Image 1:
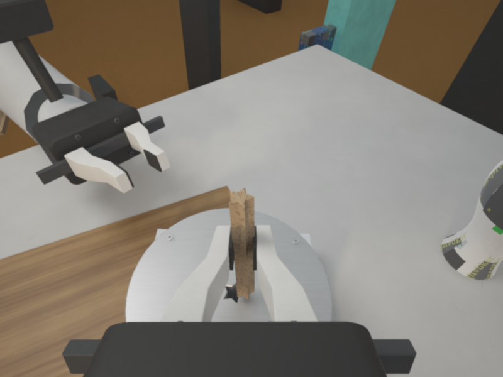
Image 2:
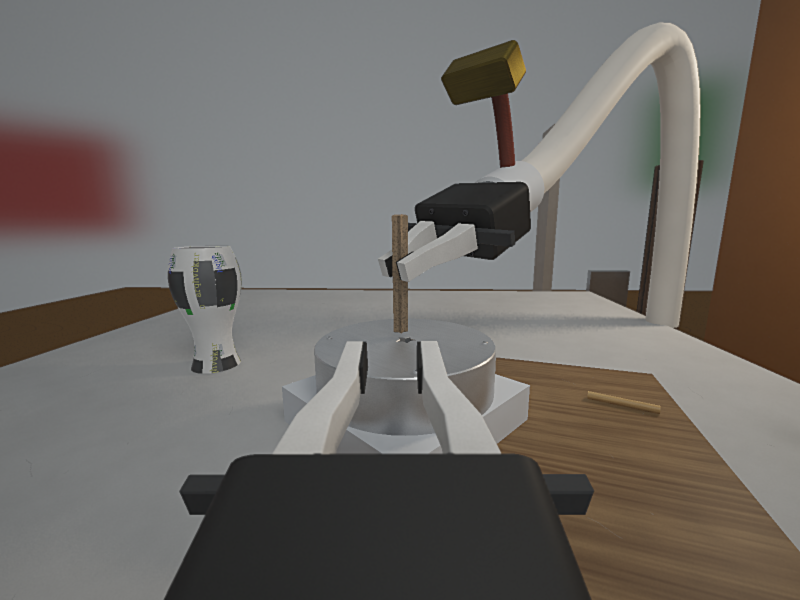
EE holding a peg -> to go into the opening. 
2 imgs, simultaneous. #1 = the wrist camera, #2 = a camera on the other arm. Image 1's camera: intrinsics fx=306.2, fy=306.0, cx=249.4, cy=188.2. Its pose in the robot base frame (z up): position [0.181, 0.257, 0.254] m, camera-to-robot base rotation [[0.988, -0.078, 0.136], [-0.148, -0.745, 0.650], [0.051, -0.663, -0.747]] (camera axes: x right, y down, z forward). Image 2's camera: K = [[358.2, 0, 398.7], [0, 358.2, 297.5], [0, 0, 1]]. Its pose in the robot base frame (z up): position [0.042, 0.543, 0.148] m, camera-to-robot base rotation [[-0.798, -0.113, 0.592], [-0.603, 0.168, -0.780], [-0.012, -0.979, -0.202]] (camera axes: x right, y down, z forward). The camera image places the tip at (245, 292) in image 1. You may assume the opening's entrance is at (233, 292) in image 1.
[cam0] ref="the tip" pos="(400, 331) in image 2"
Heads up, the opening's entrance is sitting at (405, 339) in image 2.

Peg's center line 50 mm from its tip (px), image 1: (243, 245)
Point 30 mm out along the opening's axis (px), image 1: (234, 270)
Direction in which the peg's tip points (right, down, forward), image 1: [0.01, 0.71, 0.71]
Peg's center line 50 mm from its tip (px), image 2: (399, 266)
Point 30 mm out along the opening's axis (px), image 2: (405, 300)
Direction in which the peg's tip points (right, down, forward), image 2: [0.01, 0.96, 0.29]
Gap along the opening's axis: 4.5 mm
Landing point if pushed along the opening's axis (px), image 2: (400, 337)
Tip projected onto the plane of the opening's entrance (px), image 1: (245, 294)
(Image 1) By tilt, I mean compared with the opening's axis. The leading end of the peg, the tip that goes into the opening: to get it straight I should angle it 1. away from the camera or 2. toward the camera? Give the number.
1
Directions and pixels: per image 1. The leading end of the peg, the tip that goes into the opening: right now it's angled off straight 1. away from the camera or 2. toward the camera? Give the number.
2
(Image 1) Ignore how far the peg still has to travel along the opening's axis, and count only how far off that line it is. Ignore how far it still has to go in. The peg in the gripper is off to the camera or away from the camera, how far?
To the camera, 1.4 mm.
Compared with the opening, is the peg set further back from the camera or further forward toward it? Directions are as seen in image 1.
Further forward
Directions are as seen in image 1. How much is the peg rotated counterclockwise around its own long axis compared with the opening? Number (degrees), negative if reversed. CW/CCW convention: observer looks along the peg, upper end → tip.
0
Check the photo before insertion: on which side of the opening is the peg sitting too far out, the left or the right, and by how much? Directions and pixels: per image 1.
The right, 7.2 mm
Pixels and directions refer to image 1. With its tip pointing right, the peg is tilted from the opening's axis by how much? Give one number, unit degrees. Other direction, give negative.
4
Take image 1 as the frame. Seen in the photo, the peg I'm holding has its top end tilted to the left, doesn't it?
Yes
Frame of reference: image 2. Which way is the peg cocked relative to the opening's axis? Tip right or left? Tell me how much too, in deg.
0 degrees
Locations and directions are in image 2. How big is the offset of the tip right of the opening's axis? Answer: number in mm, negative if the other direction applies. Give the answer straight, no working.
-3.8
